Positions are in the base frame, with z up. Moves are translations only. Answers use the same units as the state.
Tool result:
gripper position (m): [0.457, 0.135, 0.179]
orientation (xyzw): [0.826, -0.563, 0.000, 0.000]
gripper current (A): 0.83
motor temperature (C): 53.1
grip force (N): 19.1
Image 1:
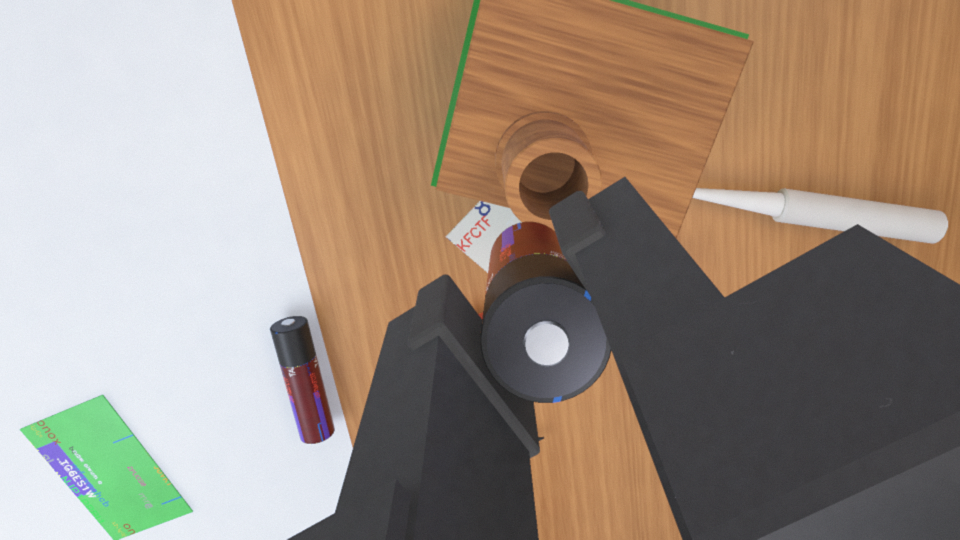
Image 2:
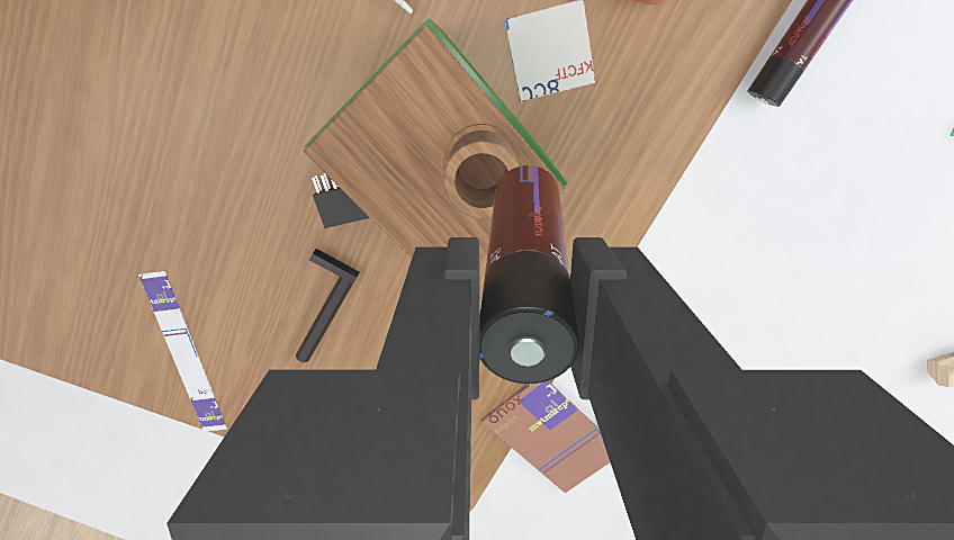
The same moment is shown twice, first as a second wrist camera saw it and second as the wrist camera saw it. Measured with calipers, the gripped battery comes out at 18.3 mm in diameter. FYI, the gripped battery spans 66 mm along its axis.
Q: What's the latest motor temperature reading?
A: 53.1 C
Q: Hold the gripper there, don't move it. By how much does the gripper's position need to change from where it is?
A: [0.000, 0.000, 0.000]
